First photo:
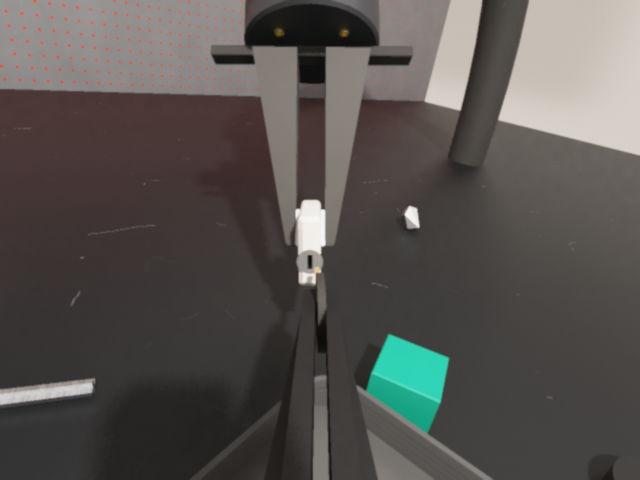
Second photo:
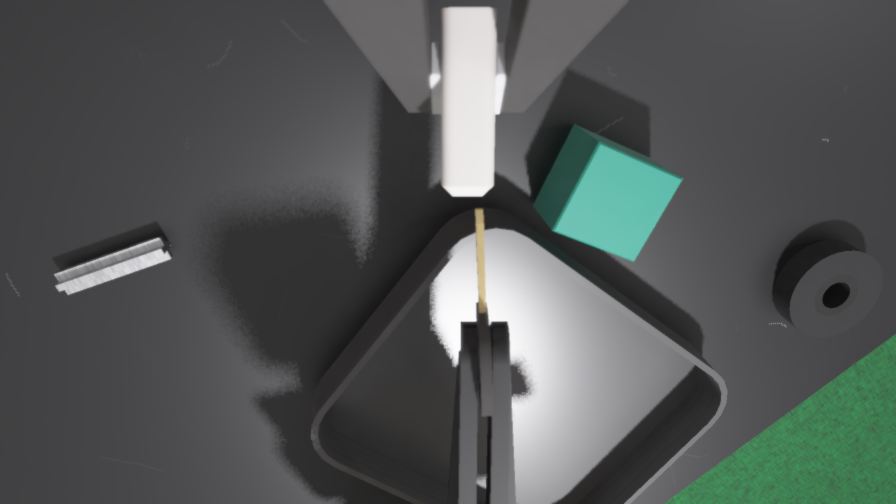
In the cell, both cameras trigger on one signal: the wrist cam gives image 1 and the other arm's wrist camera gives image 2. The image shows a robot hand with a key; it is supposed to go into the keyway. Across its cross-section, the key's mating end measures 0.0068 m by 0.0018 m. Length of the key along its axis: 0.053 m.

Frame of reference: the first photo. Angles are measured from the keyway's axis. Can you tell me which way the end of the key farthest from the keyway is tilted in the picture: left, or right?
Right

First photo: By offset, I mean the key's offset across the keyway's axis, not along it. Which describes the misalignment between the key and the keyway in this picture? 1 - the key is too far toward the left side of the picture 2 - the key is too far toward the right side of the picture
2

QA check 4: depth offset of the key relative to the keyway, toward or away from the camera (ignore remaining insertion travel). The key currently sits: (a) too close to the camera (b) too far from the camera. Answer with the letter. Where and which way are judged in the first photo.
b

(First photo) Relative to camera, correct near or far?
Near

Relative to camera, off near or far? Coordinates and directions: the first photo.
Far
